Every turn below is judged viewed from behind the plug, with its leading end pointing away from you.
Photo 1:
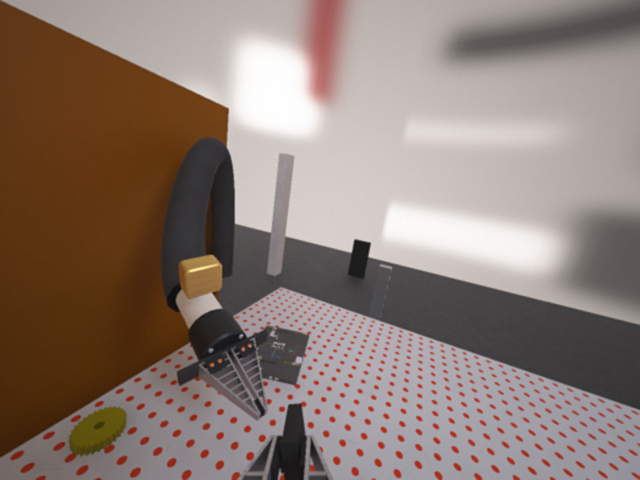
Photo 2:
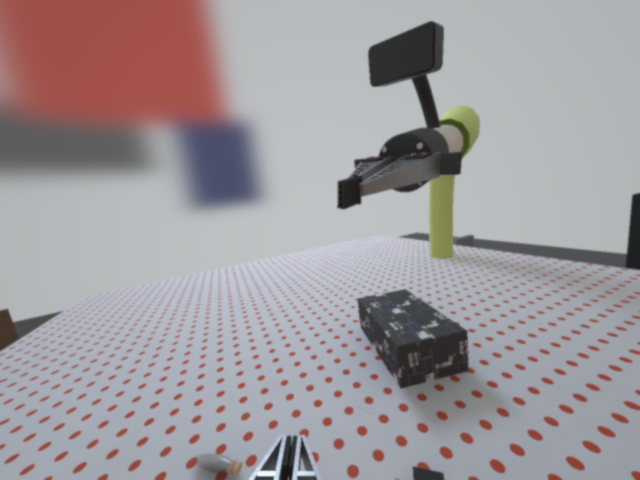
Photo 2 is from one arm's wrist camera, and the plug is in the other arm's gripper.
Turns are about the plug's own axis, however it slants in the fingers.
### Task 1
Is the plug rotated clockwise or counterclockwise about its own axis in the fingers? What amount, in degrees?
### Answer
Counterclockwise, 6.4°
